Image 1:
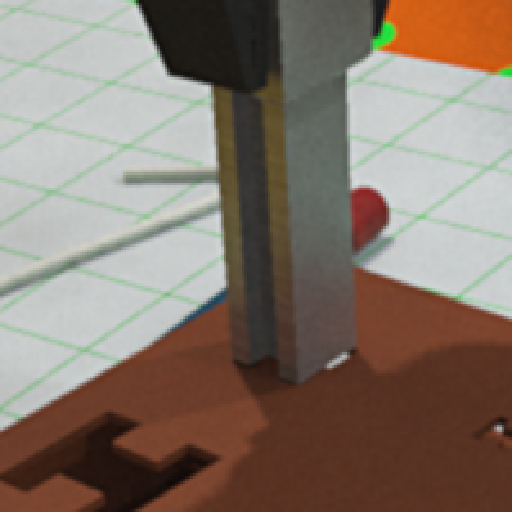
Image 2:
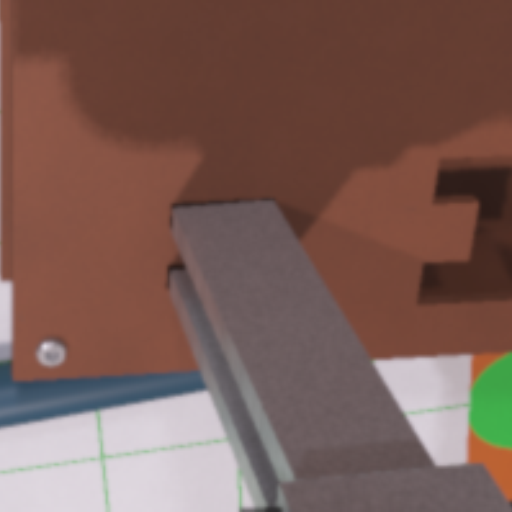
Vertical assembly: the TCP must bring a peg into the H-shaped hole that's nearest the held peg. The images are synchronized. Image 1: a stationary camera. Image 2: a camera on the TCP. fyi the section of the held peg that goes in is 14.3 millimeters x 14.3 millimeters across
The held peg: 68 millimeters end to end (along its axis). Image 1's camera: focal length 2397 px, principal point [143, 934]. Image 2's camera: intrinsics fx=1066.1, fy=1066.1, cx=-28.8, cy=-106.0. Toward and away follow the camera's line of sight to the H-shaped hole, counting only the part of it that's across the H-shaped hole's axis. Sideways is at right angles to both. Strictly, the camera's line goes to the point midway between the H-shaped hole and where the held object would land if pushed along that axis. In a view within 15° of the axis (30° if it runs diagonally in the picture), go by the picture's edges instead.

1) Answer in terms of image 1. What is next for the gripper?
Swing the peg's back end 2° away from the camera, pivoting on its tip. Then push it straight in.
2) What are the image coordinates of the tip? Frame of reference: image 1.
[294, 352]
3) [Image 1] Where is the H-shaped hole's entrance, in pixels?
[294, 355]
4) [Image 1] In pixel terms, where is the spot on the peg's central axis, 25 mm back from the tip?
[286, 208]
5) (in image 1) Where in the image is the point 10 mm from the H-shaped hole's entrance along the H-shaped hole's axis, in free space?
[290, 298]
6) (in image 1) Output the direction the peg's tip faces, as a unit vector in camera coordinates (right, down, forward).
[0.09, 0.72, 0.69]
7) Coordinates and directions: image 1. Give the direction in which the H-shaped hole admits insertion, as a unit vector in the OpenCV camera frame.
[0.10, 0.75, 0.66]
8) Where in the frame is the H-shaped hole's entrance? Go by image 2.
[220, 244]
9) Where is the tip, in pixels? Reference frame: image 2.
[220, 247]
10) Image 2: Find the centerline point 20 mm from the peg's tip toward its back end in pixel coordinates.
[271, 348]
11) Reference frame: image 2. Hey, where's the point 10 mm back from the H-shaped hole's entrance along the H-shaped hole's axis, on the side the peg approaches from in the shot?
[241, 293]
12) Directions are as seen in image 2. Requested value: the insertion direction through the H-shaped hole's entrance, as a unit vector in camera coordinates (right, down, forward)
[-0.06, -0.33, 0.94]
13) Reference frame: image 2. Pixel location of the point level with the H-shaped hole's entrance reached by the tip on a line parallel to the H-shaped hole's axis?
[219, 245]
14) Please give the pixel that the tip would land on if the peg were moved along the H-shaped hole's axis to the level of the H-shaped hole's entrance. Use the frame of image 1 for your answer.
[294, 355]
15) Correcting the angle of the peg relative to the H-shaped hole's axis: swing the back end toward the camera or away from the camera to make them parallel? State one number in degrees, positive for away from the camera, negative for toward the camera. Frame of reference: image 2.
1
